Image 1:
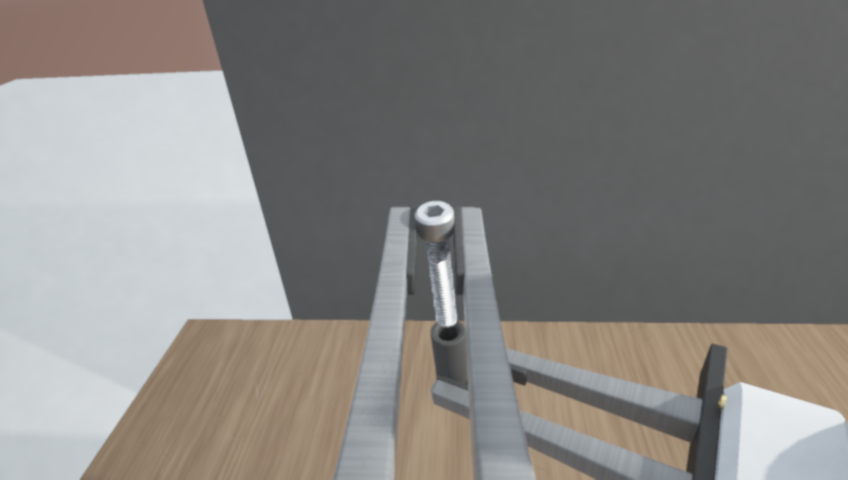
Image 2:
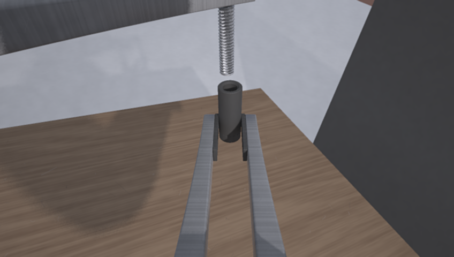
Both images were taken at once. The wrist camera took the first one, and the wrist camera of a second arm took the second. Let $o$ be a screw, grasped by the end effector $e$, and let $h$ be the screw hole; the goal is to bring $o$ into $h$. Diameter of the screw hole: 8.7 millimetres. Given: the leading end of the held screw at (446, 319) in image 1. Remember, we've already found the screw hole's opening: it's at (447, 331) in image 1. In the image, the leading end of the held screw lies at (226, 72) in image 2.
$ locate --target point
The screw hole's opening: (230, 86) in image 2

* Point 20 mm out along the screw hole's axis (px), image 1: (444, 297)
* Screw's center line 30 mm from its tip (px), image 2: (226, 15)
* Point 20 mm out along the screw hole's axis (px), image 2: (230, 53)
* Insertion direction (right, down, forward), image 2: [0.01, 0.76, 0.65]
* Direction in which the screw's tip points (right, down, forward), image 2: [0.01, 0.76, 0.65]
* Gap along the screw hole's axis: 0.94 cm
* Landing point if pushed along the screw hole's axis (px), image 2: (226, 87)
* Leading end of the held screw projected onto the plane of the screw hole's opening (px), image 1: (448, 335)

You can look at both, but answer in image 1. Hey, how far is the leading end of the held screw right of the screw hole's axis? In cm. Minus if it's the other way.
0.00

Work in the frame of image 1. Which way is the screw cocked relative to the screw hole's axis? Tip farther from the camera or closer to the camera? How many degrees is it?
0°

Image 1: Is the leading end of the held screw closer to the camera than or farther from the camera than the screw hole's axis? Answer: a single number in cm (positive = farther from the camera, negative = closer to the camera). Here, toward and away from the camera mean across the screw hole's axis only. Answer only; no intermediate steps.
-0.21

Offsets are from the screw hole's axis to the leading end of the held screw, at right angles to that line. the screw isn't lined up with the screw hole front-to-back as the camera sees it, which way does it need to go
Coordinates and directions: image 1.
back, away from the camera

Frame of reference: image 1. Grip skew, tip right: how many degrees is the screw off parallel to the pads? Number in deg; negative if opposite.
6

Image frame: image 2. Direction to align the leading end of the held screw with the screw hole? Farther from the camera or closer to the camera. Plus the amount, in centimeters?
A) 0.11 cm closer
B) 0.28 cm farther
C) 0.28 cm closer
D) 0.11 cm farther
D

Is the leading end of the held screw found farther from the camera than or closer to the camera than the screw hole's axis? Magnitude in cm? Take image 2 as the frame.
Closer, 0.11 cm
